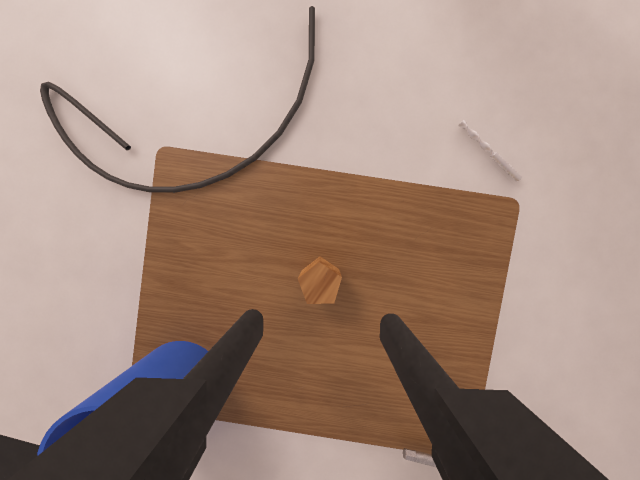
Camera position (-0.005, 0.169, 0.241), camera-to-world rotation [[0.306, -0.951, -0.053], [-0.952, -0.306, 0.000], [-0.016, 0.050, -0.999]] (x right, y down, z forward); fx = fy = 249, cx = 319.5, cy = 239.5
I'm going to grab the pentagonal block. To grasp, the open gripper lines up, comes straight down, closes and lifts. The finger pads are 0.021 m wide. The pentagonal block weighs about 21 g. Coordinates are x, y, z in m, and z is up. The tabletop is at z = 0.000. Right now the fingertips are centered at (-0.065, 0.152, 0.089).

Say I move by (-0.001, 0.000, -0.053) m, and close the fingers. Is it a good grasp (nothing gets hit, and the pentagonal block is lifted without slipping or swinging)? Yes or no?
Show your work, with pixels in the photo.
Open fingertips: (278, 301) and (364, 304)
Their height above the table: 0.036 m
Way in: clear.
The fingers overlap it by 0.005 m from their tips.
Width at the pads: 0.024 m
Once gripped, the pads press on it about 20° from head-on.
Weight: about 21 g
Center of mass: (320, 279), 0.011 m horizontally from the middle of where it's gripped
The pads can hold that.
Answer: Yes

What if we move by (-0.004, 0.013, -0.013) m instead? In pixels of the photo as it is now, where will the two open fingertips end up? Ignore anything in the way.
(247, 317) and (354, 320)

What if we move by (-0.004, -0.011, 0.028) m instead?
(268, 360) and (409, 365)
